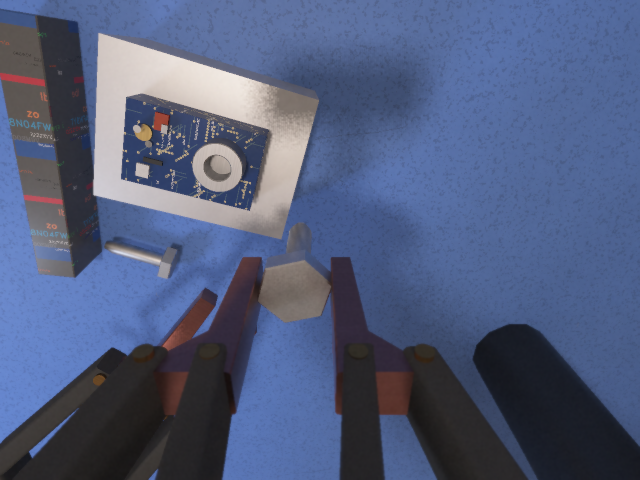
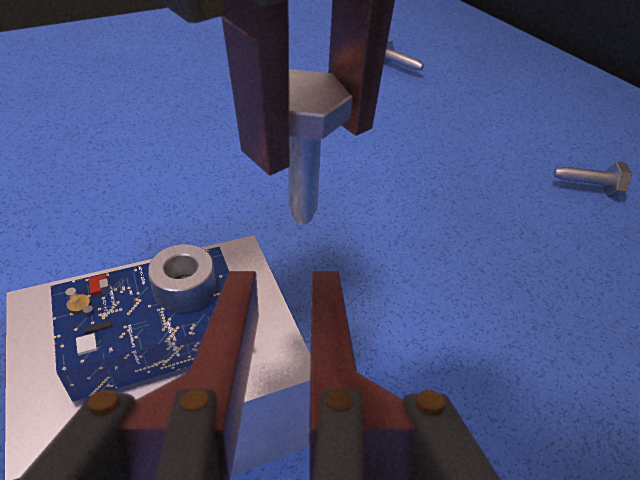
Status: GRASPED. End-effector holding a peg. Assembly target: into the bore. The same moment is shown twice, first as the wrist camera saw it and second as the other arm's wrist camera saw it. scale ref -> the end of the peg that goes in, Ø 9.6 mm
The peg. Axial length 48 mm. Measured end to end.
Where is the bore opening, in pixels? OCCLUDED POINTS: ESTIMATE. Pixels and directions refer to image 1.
[217, 168]
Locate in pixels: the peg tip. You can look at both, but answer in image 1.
[300, 228]
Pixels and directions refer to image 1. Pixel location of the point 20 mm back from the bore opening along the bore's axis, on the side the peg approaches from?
[207, 182]
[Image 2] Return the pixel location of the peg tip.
[302, 218]
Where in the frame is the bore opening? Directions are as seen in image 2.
[180, 266]
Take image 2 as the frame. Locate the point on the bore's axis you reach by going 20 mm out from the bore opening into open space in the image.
[173, 223]
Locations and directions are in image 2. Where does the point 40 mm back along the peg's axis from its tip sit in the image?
[305, 115]
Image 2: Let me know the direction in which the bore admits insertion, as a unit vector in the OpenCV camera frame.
[-0.06, 0.71, 0.70]
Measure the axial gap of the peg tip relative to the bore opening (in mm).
19.4 mm
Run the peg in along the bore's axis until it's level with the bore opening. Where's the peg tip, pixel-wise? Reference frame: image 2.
[300, 258]
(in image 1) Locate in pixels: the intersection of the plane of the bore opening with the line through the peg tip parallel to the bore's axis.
[300, 211]
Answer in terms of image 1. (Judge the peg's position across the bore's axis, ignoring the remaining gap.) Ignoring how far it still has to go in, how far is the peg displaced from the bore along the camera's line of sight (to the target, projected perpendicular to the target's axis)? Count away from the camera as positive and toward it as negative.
+8.3 mm
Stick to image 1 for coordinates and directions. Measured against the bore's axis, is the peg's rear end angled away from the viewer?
Yes
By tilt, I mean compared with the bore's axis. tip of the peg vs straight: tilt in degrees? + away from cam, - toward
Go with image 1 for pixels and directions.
-2°
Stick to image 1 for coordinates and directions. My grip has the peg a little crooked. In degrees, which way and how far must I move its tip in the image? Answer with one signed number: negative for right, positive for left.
2°
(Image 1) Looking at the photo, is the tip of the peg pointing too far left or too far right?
It's pointing too far right.
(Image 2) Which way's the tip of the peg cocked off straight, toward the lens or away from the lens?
Away
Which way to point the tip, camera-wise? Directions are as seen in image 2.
Toward the camera.
